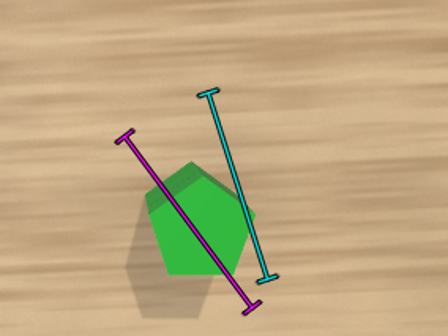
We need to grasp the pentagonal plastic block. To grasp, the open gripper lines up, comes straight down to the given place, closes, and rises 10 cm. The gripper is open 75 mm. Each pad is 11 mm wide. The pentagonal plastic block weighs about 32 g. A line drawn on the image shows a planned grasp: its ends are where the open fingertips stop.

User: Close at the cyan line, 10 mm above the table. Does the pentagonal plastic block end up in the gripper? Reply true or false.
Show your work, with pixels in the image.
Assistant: Open fingertips: (208, 92) and (267, 279)
Way in: clear.
The fingers overlap it by 32 mm from their tips.
They only catch its edge, so the first finger pushes it aside.
Answer: false
